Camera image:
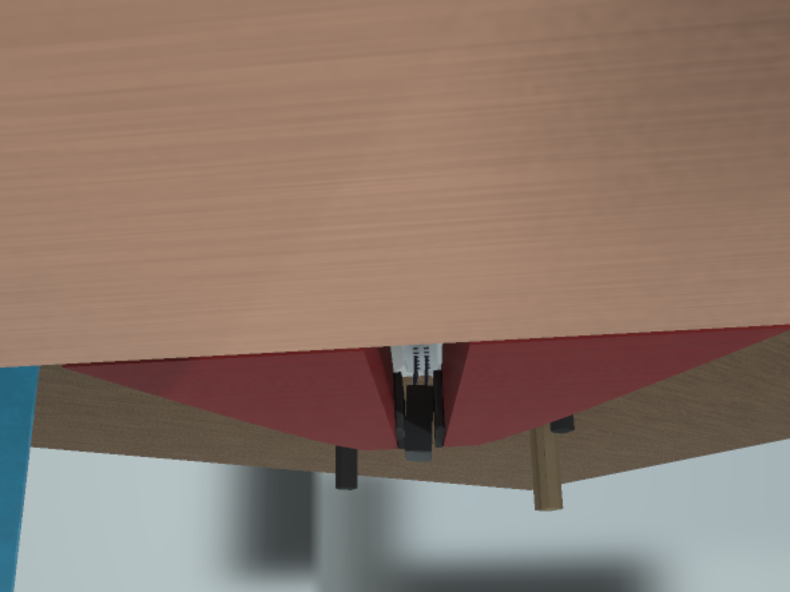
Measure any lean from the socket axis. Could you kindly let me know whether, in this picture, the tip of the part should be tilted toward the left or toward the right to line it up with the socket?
The tip should be tilted toward the left.
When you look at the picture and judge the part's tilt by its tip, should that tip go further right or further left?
The tip should go further left.
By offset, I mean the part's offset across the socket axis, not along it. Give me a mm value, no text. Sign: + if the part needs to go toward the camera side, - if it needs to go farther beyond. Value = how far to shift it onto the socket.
-3.2
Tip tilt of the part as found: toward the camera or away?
As found, the tip is tilted 4° toward the camera.
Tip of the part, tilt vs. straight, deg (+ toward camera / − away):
4°
